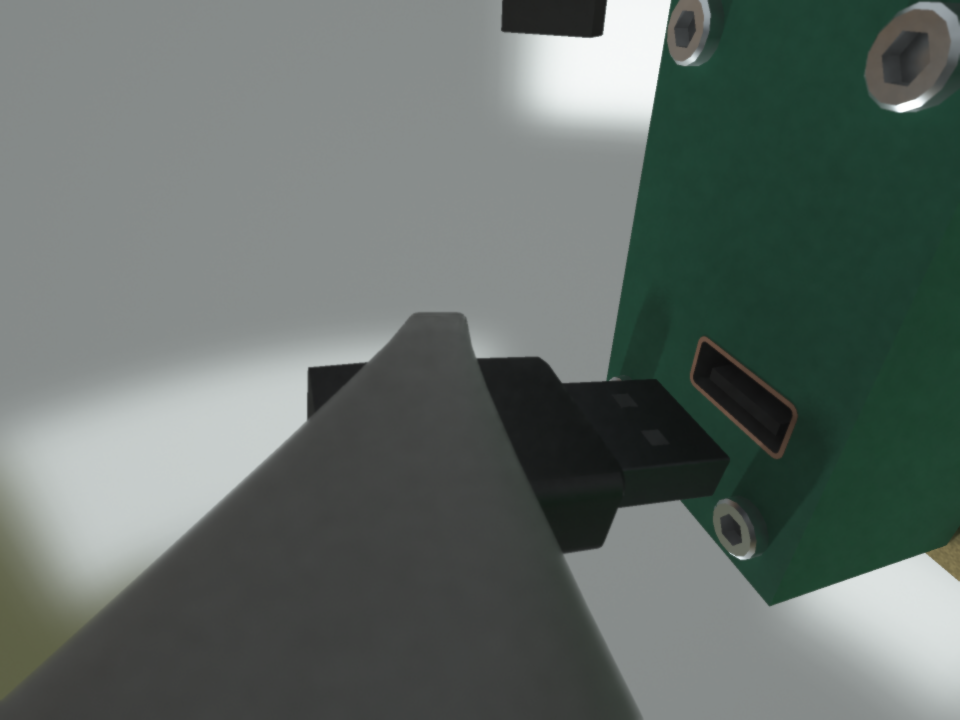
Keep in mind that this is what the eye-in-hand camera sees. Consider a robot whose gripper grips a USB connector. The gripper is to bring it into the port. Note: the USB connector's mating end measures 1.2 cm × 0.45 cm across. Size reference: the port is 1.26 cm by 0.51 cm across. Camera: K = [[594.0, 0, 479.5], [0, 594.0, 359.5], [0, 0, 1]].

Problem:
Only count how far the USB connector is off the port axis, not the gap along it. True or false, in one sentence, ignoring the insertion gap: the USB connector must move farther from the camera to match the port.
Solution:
False, it must not move farther from the camera.
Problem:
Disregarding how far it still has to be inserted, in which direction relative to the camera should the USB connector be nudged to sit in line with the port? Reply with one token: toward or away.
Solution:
toward
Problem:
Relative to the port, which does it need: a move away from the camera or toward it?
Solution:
toward
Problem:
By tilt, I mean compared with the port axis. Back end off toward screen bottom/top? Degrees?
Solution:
Toward screen top, 7°
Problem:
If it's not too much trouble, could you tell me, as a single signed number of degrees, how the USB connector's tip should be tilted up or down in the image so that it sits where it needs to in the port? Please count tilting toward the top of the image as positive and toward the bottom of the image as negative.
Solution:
+7°
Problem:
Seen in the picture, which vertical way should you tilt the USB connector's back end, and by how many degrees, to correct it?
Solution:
Down, 7°
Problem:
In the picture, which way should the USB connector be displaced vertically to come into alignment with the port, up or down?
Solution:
Up
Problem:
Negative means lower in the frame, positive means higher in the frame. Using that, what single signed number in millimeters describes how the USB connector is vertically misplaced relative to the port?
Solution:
-2.5 mm
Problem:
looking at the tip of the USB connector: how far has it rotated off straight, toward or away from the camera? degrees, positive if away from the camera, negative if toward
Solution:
+5°
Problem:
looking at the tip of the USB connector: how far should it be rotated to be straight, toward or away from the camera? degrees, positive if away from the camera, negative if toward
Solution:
-5°
